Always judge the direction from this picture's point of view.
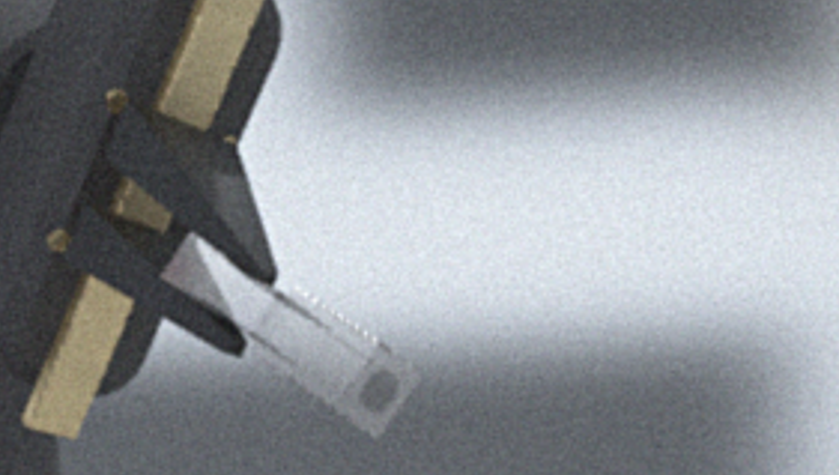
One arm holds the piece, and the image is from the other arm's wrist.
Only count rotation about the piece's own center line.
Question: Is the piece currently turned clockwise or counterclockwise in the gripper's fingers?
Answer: Clockwise

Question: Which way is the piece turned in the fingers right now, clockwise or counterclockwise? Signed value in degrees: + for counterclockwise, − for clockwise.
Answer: -16.3
